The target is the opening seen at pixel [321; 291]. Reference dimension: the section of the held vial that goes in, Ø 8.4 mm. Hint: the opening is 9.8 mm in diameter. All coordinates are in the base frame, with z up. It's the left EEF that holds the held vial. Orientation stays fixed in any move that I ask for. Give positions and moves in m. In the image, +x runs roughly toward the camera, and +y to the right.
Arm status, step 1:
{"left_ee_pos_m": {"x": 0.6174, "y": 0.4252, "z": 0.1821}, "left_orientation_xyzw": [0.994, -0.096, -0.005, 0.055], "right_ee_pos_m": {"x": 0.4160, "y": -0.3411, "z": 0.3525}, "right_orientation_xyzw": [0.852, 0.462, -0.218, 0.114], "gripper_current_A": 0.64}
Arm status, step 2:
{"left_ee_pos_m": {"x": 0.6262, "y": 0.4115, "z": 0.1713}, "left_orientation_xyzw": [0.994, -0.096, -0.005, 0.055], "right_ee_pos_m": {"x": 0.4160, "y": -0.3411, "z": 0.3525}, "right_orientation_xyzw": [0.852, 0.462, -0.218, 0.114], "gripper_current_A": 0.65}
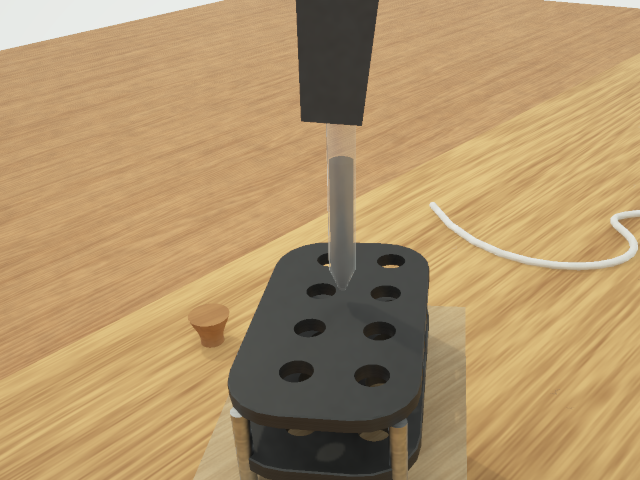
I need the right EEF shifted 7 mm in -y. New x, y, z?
{"x": 0.4160, "y": -0.3481, "z": 0.3525}
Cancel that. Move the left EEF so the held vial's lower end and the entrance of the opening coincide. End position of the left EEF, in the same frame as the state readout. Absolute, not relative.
{"x": 0.6196, "y": 0.4052, "z": 0.1673}
